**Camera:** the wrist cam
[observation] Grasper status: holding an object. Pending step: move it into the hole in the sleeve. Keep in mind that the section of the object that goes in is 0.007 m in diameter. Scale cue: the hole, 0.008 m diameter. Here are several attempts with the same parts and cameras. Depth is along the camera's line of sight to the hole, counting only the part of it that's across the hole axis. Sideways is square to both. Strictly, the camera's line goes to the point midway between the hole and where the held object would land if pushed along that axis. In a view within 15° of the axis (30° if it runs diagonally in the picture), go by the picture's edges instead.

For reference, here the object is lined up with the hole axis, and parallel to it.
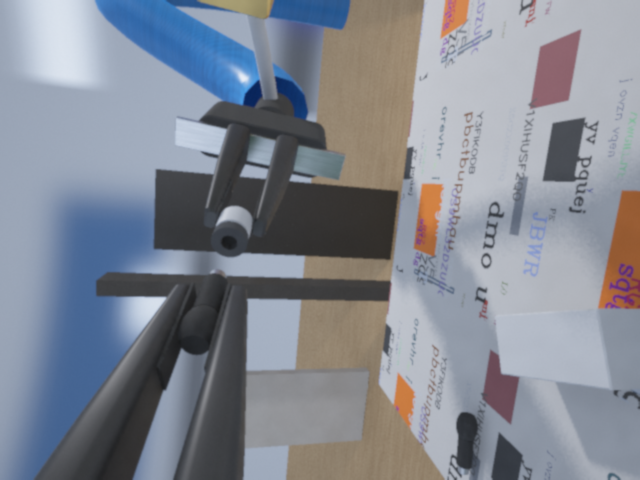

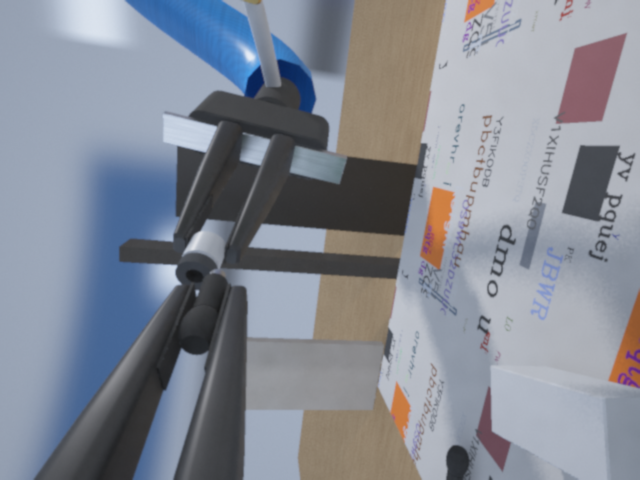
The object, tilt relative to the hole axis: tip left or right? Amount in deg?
left, 2°

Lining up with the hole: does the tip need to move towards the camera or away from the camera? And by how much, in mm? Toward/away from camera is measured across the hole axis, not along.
away, 9 mm

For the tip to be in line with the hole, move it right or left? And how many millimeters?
left, 9 mm

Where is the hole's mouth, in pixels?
[194, 276]

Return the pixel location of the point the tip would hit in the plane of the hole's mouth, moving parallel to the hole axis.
[220, 270]

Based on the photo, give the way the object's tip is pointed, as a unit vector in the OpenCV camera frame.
[-0.03, -0.53, 0.85]

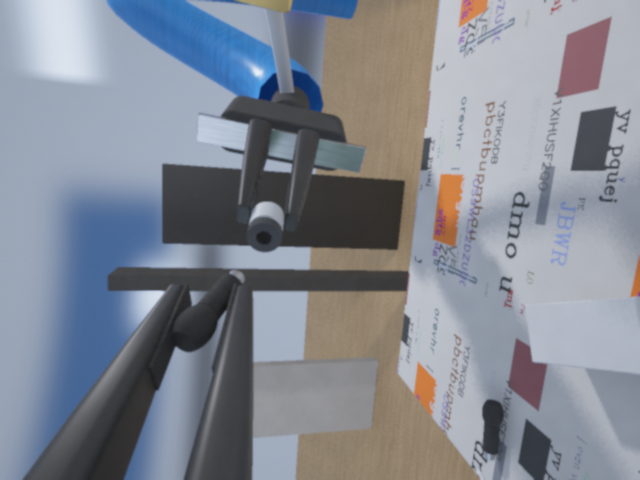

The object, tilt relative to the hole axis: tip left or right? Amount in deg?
right, 19°

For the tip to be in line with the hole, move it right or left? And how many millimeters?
right, 8 mm

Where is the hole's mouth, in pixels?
[264, 238]

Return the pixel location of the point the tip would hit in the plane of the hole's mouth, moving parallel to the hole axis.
[247, 237]

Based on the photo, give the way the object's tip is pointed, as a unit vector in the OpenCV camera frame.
[0.30, -0.49, 0.82]

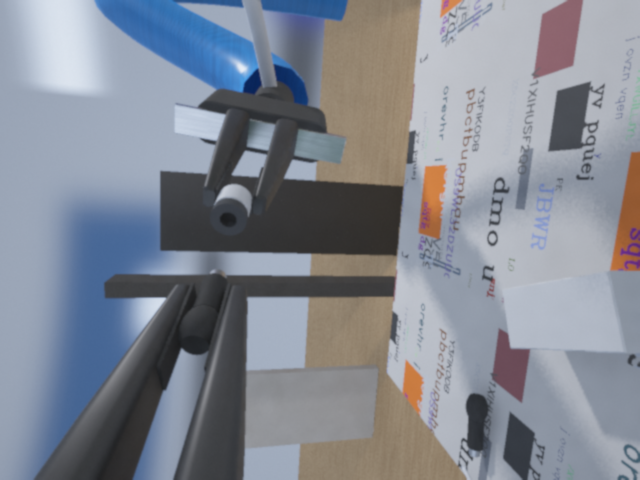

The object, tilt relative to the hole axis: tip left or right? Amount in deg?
0°

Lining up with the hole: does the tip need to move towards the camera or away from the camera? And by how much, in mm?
towards, 10 mm

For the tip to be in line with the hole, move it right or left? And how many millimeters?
left, 4 mm

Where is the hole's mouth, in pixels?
[228, 219]

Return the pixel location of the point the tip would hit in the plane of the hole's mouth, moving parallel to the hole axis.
[230, 239]

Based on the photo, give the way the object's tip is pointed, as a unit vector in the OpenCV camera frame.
[-0.03, -0.53, 0.85]

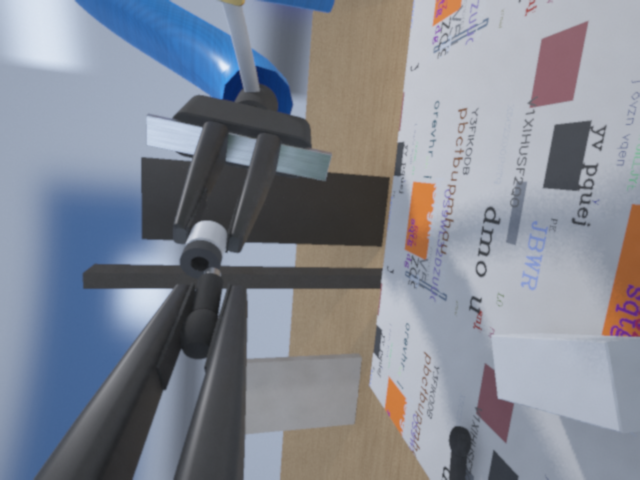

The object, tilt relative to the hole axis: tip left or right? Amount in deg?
left, 4°

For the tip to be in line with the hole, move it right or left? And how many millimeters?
left, 6 mm

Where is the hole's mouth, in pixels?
[199, 264]

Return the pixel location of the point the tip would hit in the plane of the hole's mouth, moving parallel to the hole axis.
[215, 264]

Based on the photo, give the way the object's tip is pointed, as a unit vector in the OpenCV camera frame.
[-0.09, -0.61, 0.78]

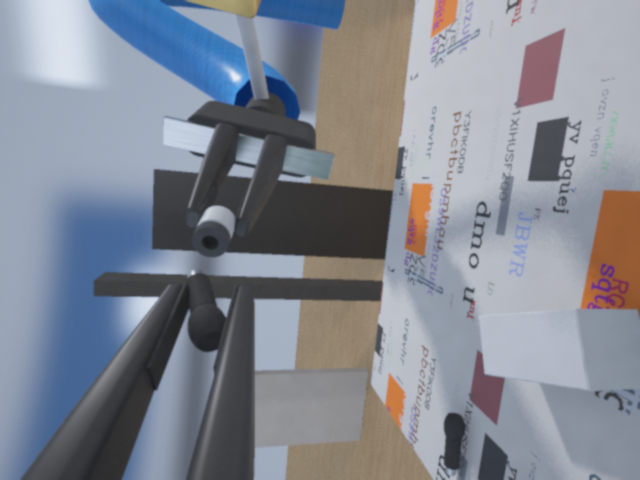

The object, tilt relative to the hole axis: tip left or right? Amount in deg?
left, 20°

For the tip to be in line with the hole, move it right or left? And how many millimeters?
0 mm

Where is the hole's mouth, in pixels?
[210, 242]

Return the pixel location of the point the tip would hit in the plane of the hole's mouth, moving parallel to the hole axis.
[209, 242]

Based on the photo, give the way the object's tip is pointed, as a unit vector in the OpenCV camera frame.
[-0.39, -0.51, 0.77]

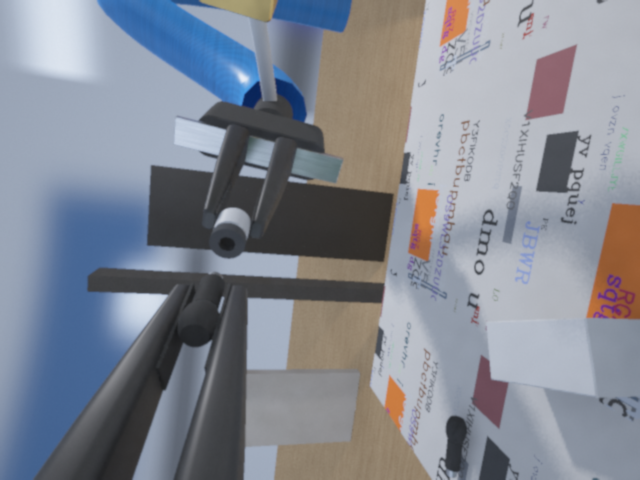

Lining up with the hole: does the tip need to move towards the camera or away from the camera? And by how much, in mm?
0 mm

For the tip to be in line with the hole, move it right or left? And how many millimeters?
0 mm

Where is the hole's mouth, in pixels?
[227, 244]

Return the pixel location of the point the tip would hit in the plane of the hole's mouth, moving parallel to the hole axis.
[226, 244]

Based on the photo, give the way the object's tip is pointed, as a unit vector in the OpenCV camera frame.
[-0.08, -0.40, 0.91]

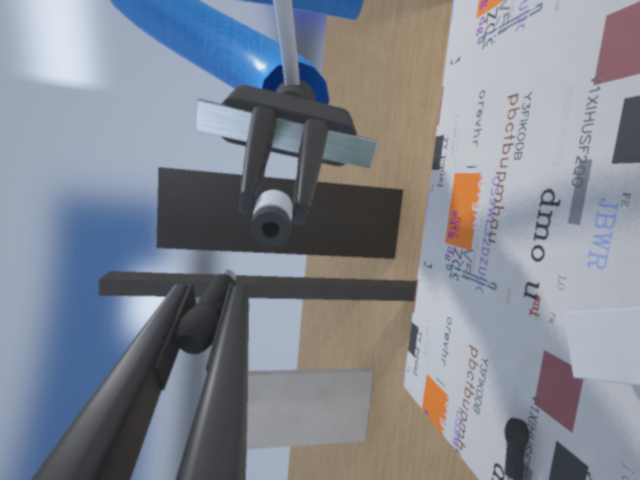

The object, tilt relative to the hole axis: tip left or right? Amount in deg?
right, 9°

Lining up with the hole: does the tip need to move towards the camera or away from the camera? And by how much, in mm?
towards, 20 mm

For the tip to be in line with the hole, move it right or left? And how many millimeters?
right, 13 mm

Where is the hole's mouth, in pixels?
[270, 229]

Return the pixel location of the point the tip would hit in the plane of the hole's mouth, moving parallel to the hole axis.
[232, 260]

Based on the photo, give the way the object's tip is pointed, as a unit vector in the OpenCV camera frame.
[0.13, -0.52, 0.84]
